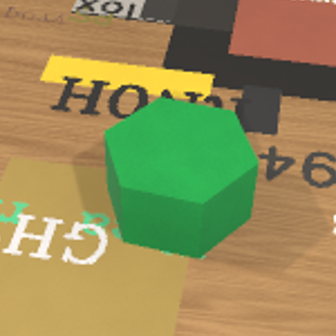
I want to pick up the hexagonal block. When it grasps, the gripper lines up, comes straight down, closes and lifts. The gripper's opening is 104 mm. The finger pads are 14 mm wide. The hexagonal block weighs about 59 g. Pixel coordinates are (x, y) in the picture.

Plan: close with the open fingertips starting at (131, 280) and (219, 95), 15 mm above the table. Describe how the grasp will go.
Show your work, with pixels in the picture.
Way in: clear.
The fingers overlap it by 15 mm from their tips.
Width at the pads: 50 mm
Once gripped, the pads press on it head-on.
Weight: about 59 g
Center of mass: (179, 176), 1 mm horizontally from the middle of where it's gripped
The pads can hold that.
Answer: It's held firmly, and lifts cleanly.
